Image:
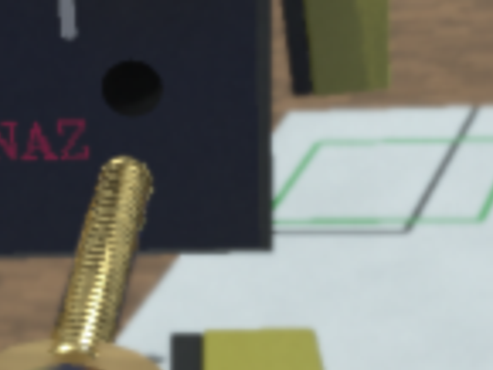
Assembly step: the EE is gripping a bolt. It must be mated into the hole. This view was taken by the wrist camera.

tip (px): (125, 180)
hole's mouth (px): (132, 88)
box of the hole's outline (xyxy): [101, 60, 162, 116]
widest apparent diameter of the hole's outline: 62 px
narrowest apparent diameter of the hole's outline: 56 px
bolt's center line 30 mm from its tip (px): (78, 357)
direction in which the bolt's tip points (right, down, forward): [0.08, -0.55, 0.83]
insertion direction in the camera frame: [-0.01, -0.56, 0.83]
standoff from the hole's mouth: 20 mm
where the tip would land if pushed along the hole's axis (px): (131, 86)
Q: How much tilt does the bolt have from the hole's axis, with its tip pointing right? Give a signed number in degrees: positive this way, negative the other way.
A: 5
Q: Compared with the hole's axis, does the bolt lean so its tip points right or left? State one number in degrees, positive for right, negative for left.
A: 5
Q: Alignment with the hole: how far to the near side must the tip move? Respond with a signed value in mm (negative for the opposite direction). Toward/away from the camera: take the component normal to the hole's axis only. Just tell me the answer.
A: 0
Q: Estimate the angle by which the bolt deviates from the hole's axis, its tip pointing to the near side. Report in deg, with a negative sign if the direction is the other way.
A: 0
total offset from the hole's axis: 0 mm
